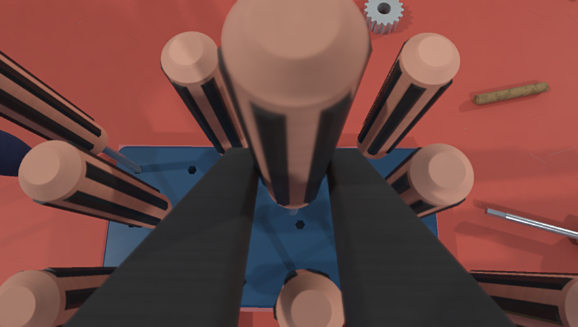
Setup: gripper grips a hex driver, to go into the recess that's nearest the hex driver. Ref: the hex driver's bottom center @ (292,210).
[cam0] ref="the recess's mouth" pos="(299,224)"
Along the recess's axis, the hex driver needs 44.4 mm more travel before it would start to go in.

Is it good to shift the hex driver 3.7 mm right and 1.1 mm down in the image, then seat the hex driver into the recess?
Yes. It's already straight, so go ahead.
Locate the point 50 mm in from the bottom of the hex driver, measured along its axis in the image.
(293,185)
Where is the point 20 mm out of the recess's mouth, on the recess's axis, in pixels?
(300,220)
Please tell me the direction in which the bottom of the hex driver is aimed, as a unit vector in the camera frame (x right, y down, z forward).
[0.01, 0.26, 0.97]
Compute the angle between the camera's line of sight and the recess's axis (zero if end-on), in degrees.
6°
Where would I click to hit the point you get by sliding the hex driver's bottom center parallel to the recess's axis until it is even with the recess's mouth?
(292,222)
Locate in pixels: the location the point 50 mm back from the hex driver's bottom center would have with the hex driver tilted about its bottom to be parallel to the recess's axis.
(293,185)
